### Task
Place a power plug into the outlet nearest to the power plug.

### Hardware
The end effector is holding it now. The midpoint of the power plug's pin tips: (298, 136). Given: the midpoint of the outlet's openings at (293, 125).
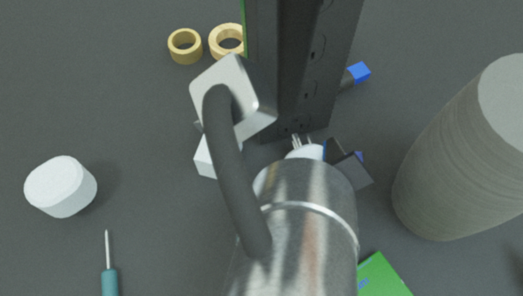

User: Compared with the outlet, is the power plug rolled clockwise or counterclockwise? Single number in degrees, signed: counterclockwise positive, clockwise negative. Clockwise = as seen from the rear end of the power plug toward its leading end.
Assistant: 35
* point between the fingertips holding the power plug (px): (307, 154)
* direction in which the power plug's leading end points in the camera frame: [-0.29, -0.86, 0.42]
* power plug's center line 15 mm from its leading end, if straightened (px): (304, 153)
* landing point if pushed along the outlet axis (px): (293, 125)
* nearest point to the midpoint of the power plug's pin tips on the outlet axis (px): (298, 135)
